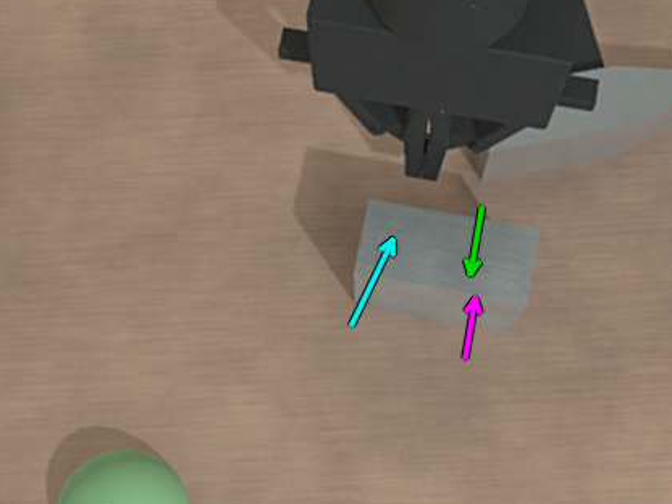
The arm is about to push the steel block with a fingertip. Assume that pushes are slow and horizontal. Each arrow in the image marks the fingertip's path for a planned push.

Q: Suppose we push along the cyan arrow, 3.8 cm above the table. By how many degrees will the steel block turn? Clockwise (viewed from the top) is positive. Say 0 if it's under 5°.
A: 30

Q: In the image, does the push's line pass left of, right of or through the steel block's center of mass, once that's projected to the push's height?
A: Left of it

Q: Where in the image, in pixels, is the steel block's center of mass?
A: (442, 269)

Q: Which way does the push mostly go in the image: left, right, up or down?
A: up

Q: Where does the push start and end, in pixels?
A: From (351, 324) to (392, 239)
